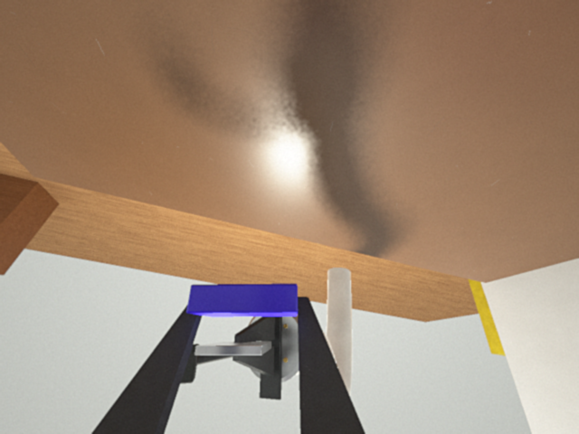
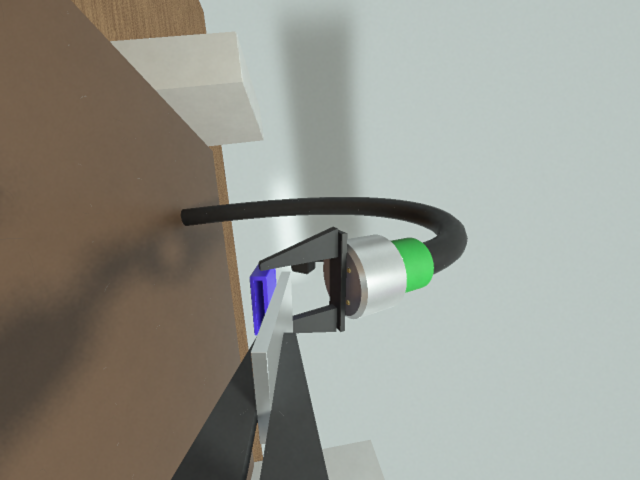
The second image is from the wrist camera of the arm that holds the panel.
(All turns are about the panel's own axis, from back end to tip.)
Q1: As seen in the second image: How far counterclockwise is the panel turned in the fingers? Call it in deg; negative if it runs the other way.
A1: 0
